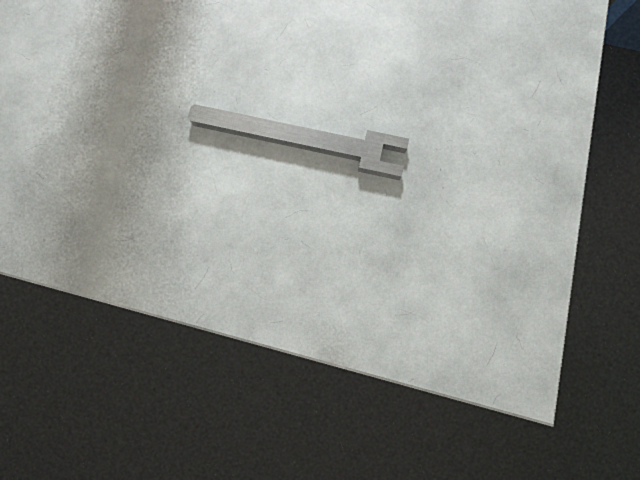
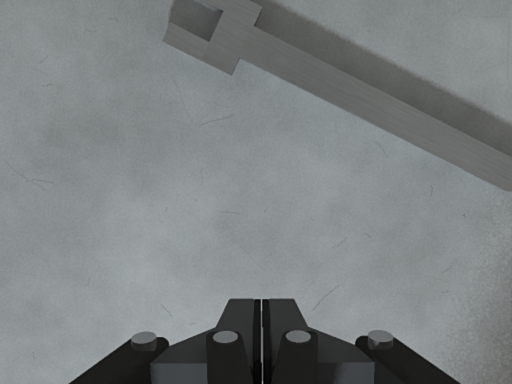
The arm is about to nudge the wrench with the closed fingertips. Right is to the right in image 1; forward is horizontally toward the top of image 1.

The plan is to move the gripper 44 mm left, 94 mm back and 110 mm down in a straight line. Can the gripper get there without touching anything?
Yes
